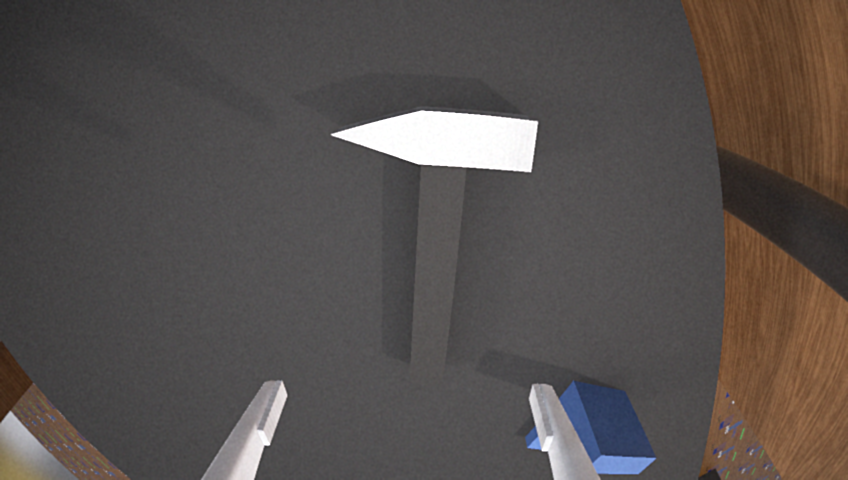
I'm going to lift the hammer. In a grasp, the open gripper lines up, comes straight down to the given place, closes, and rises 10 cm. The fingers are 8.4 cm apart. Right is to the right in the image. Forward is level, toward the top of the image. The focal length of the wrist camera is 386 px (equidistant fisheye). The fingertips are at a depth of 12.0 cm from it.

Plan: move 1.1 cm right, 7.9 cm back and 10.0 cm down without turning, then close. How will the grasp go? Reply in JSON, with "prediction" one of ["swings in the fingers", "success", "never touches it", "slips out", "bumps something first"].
{"prediction": "swings in the fingers"}

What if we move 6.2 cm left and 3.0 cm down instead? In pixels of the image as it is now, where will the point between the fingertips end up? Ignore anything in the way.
(262, 330)

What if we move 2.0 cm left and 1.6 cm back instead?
(350, 420)
